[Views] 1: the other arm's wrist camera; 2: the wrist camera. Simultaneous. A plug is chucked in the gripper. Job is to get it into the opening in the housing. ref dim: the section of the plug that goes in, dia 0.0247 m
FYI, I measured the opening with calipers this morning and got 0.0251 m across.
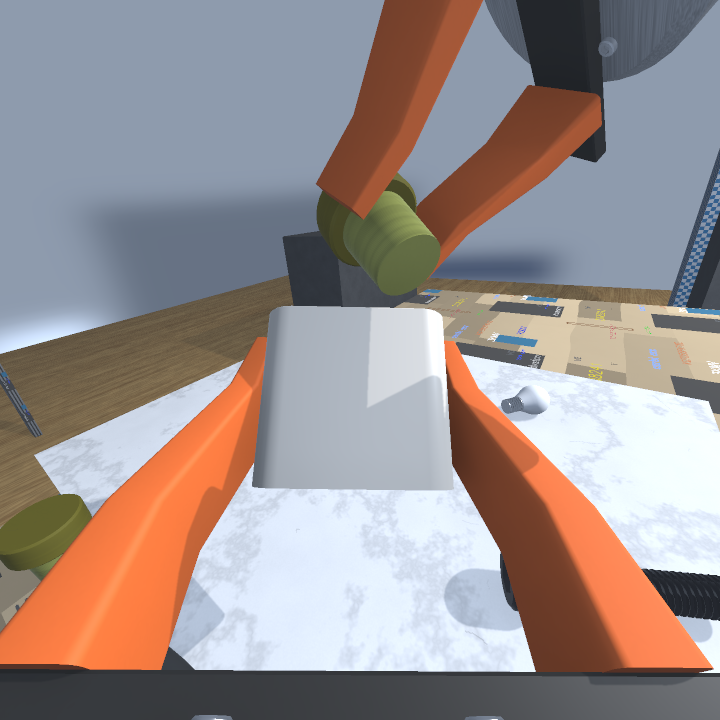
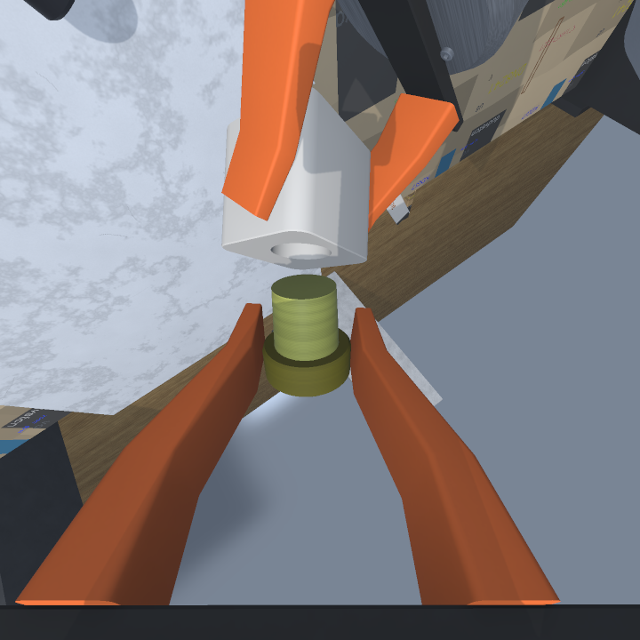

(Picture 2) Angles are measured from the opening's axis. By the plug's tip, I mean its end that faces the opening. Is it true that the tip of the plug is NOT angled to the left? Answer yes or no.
no

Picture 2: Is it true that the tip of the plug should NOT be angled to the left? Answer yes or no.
yes

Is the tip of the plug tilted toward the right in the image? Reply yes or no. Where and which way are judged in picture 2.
no

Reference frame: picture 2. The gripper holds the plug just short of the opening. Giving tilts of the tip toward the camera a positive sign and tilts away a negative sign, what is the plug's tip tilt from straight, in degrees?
+31°

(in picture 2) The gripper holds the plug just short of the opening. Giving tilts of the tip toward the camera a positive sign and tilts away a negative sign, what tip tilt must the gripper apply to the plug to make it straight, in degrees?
-31°

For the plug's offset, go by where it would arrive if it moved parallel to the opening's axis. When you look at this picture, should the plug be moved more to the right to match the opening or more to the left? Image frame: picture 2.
left

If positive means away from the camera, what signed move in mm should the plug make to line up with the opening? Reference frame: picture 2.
+18.5 mm

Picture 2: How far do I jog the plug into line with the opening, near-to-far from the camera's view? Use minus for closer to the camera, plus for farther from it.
+18.5 mm
